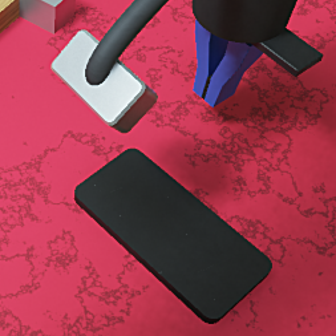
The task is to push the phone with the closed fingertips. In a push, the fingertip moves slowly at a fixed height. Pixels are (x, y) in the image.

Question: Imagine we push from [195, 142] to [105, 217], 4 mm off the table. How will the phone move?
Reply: It slides, and turns counterclockwise by about 45° (seen from above).
